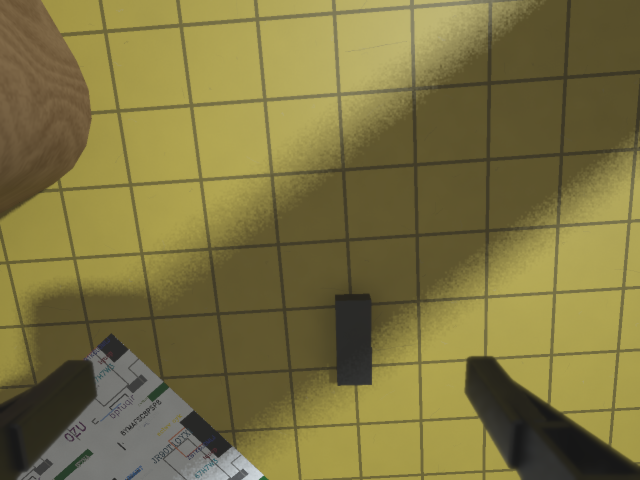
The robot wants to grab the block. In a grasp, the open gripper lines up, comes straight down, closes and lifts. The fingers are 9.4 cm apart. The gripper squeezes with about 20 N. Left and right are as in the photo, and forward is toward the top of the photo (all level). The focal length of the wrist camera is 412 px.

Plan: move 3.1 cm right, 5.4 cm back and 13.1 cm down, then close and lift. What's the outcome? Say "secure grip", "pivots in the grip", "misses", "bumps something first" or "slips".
secure grip
